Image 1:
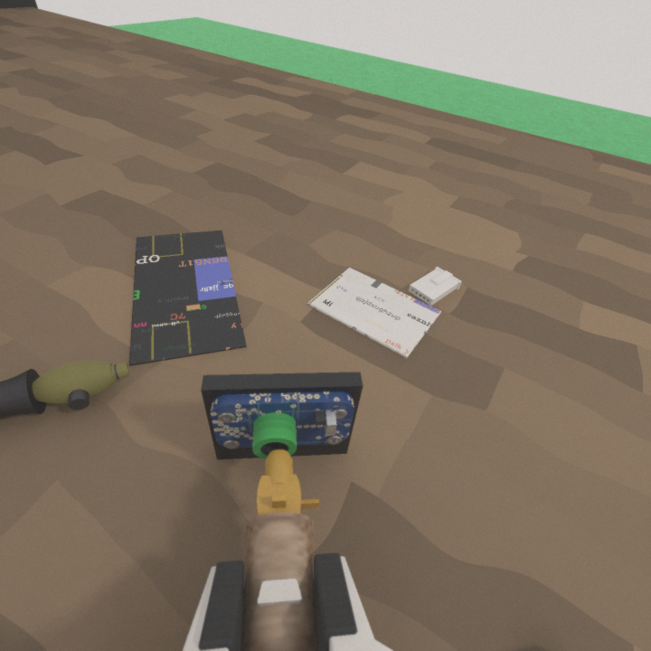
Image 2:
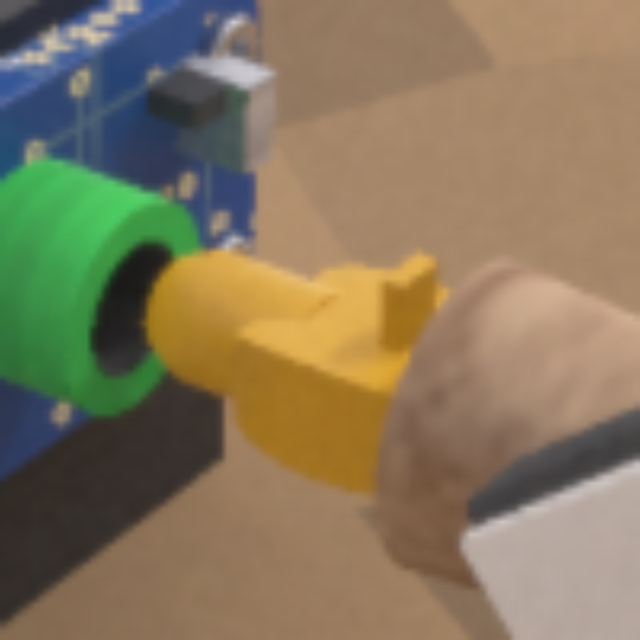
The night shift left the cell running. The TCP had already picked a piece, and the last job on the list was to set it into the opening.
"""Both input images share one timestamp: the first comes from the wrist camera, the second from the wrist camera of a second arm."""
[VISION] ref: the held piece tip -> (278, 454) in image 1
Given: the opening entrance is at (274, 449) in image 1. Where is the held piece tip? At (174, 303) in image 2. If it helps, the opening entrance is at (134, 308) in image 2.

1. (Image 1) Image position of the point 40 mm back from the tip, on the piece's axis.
(279, 598)
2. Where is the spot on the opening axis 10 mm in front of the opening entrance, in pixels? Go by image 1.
(274, 478)
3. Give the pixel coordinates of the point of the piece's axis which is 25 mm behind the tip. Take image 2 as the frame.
(502, 429)
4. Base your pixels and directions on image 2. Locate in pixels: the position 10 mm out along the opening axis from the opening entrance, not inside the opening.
(260, 357)
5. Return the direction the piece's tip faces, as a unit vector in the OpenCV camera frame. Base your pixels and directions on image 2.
[-0.83, -0.24, 0.50]
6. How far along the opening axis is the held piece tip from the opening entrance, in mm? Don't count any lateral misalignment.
2 mm
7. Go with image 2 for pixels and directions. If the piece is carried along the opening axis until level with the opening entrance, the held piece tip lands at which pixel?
(147, 292)
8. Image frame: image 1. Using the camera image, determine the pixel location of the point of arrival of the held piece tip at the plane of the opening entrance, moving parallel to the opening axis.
(278, 448)
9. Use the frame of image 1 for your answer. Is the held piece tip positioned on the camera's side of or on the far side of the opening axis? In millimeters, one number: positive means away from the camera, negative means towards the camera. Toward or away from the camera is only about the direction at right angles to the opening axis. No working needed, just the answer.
-1
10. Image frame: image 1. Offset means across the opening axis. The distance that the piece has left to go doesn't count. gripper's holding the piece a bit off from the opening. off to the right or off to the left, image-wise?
to the right
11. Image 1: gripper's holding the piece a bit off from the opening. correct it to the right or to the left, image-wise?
to the left
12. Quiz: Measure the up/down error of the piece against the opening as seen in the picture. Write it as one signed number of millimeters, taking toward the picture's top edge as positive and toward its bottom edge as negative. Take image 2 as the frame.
+1 mm
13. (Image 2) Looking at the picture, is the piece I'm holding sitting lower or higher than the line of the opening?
higher
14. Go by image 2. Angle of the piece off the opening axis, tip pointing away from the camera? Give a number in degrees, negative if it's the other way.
0
